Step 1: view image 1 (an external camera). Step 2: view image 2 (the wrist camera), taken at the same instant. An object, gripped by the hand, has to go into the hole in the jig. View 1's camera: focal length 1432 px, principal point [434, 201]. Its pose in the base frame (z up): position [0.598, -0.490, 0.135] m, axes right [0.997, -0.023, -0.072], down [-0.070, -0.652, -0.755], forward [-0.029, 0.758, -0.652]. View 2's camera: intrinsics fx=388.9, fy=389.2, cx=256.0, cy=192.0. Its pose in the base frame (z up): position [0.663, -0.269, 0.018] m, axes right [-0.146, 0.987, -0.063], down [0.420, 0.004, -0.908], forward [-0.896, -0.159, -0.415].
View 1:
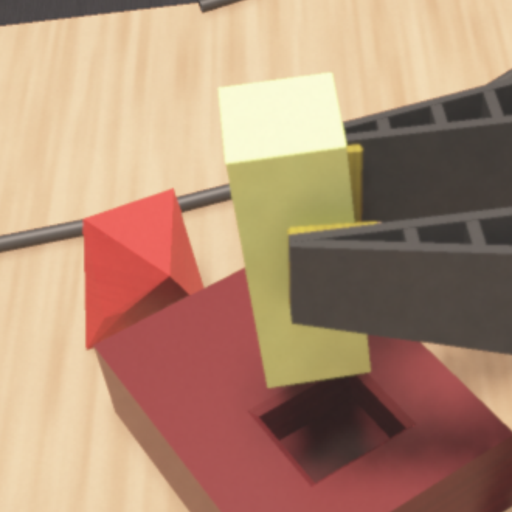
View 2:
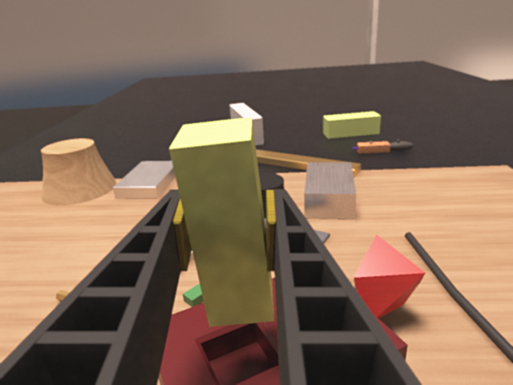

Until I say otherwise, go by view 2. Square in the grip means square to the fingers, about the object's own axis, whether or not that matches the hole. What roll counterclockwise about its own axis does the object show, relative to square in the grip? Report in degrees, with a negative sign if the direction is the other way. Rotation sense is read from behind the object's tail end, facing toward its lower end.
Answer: 0

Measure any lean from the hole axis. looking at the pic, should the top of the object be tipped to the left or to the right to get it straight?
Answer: right

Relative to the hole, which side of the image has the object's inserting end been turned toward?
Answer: Right

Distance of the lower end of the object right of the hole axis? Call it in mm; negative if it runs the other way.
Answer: 2.5

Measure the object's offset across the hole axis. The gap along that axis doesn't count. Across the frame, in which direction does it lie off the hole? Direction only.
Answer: right

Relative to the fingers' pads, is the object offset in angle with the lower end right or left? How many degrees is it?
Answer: 7 degrees right

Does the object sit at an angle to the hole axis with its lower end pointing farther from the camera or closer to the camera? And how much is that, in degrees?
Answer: 1 degree farther

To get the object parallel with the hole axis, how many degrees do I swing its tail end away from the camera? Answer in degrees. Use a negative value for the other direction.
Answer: 1

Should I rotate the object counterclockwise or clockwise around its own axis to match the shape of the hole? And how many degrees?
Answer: 26 degrees counterclockwise

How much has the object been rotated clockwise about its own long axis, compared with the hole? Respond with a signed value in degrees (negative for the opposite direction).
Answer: 26

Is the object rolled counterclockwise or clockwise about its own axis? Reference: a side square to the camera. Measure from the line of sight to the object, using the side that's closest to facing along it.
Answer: clockwise
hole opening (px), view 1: [330, 417]
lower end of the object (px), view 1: [313, 341]
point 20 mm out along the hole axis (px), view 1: [318, 350]
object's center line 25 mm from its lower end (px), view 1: [300, 252]
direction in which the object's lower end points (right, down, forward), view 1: [0.04, 0.72, 0.69]
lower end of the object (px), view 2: [242, 301]
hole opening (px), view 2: [240, 349]
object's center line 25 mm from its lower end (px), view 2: [231, 237]
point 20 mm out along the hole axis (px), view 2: [235, 303]
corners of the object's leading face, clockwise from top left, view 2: [215, 284], [272, 279], [274, 321], [209, 327]
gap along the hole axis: 20.1 mm
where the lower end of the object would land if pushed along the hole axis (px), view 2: [247, 347]
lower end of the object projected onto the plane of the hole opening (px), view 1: [326, 409]
